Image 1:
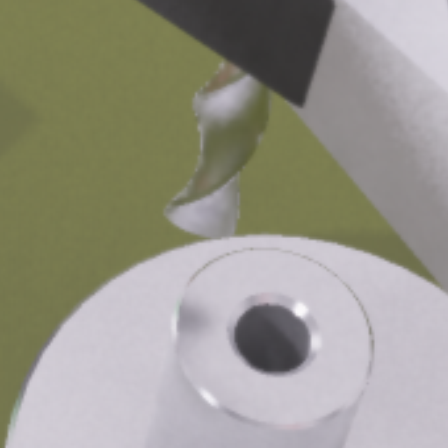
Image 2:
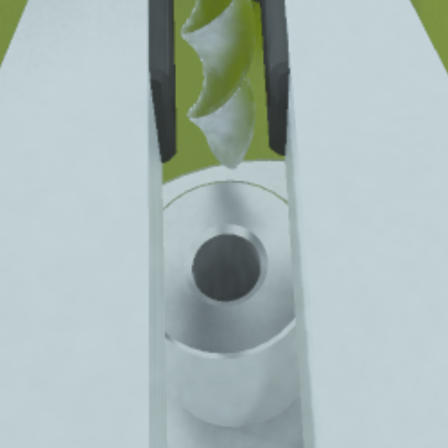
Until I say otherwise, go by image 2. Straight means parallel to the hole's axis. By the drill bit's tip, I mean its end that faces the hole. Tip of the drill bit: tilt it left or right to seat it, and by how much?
Right by 2°

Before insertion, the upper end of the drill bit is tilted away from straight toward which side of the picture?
Right

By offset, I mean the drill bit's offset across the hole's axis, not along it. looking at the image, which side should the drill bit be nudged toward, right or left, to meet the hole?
left

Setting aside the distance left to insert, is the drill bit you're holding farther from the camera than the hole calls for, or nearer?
Farther
